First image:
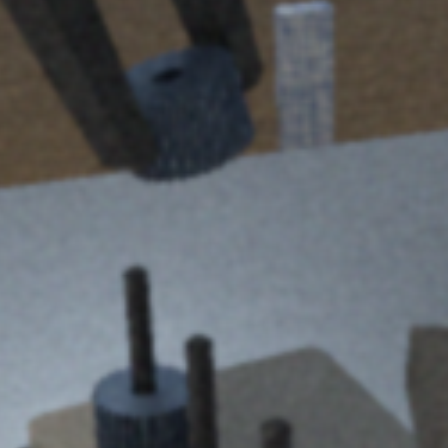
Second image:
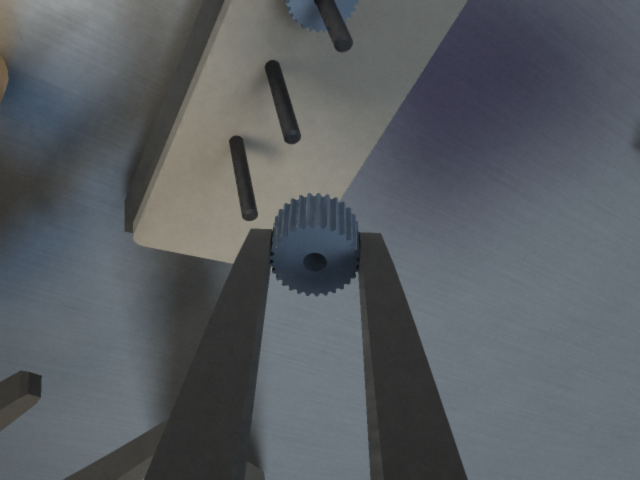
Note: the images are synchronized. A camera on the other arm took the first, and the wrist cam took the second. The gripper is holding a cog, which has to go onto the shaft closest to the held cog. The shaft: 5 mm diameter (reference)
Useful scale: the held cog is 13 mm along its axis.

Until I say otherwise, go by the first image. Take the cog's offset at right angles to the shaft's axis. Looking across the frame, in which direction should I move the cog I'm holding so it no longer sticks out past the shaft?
To the left.

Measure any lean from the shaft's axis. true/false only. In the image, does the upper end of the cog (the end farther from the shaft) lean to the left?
true

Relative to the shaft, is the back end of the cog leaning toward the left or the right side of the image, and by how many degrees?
Toward the left side, 15 degrees

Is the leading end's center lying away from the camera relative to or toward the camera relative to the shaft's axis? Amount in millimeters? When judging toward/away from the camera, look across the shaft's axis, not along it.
Toward, 1 mm
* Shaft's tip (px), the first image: [198, 338]
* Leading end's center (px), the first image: [193, 150]
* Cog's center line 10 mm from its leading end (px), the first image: [174, 95]
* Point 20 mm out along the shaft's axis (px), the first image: [192, 234]
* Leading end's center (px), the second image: [315, 228]
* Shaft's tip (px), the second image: [293, 139]
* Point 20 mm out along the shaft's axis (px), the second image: [305, 184]
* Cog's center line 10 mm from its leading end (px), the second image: [315, 253]
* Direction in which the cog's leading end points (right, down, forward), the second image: [0.01, -0.59, 0.81]
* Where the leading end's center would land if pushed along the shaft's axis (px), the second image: [291, 143]
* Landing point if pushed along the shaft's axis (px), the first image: [203, 341]

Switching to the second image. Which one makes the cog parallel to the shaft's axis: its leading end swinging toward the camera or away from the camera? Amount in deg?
Toward, 11°

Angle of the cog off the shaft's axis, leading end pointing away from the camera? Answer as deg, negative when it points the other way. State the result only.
11
